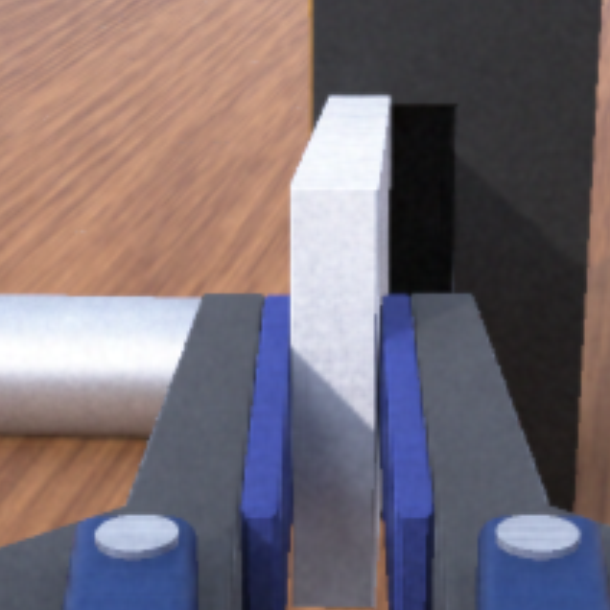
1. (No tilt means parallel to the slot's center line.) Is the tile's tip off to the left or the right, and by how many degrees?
The right, 1.8°
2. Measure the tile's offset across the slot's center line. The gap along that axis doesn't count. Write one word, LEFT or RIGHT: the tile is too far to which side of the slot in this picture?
LEFT
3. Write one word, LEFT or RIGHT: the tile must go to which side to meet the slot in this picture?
RIGHT
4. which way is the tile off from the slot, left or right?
left
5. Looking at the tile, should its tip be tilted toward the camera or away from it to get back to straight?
toward
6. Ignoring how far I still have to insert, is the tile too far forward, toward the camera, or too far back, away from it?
It's too far forward.
